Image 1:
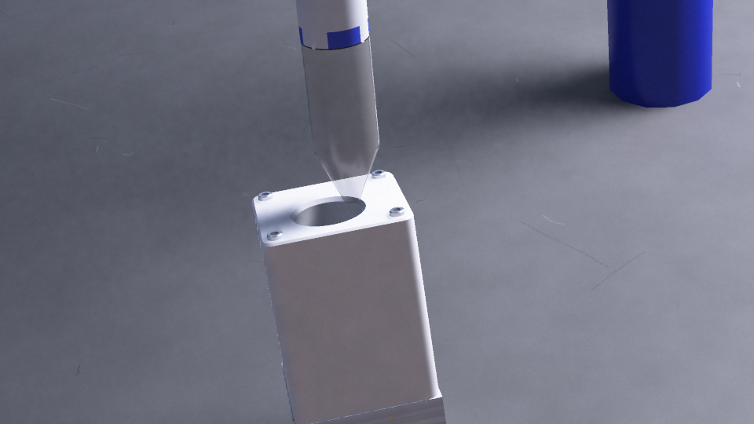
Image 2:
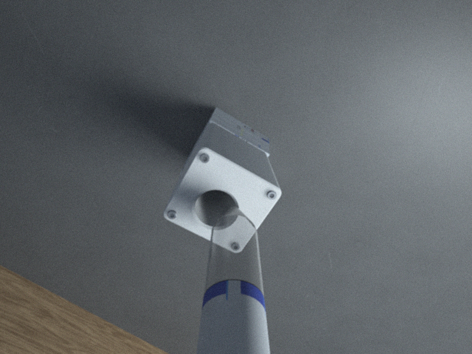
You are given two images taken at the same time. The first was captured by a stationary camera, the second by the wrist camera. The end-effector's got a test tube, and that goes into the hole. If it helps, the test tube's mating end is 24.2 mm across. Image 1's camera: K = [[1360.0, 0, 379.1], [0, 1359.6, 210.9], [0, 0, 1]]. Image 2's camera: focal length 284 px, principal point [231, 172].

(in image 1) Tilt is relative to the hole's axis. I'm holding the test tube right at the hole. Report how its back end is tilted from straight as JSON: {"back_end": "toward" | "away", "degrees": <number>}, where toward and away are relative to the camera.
{"back_end": "toward", "degrees": 5}

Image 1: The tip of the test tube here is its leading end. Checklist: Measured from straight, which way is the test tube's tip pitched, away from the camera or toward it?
The tip is pitched 5° away from the camera.

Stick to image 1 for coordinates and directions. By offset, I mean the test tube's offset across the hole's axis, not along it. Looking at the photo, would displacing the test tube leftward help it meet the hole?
Yes

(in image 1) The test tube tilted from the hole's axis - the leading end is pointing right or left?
left

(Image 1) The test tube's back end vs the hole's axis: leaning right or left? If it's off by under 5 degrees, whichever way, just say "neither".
neither

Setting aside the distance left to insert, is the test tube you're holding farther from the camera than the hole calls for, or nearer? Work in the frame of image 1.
Farther
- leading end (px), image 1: [352, 199]
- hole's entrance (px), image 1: [328, 210]
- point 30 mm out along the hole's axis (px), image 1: [315, 134]
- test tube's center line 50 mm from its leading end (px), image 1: [338, 73]
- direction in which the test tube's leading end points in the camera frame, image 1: [0.08, 0.89, 0.45]
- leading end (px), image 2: [234, 210]
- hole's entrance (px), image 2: [215, 209]
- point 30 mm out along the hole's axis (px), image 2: [212, 238]
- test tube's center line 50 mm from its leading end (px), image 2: [233, 275]
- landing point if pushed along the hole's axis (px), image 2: [234, 210]
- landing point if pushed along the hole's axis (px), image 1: [352, 200]

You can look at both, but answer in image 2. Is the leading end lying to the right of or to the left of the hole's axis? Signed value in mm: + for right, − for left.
11

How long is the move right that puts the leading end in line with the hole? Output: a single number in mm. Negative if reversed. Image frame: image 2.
-11
